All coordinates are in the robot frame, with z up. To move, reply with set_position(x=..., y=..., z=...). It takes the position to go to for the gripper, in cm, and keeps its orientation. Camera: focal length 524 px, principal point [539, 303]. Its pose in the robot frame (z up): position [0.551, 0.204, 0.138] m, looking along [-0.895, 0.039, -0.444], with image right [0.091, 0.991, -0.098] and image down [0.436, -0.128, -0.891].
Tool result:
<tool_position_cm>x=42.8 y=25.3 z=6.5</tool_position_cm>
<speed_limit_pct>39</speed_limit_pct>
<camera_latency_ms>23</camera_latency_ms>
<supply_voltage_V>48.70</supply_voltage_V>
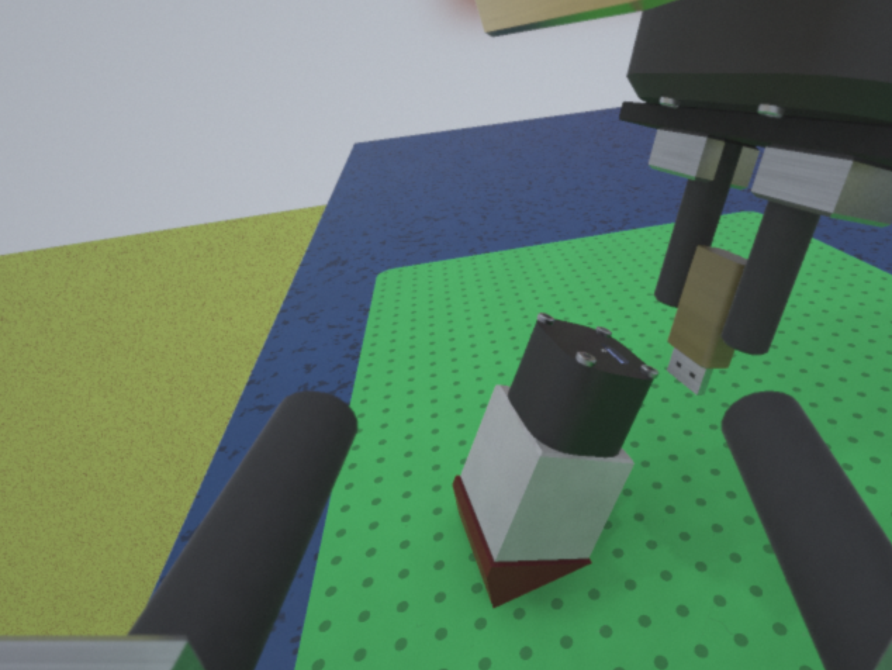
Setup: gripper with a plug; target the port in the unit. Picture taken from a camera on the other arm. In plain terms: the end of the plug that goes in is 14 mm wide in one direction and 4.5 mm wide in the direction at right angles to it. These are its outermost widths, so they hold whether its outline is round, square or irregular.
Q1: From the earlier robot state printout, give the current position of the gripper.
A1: x=42.8 y=25.3 z=6.5
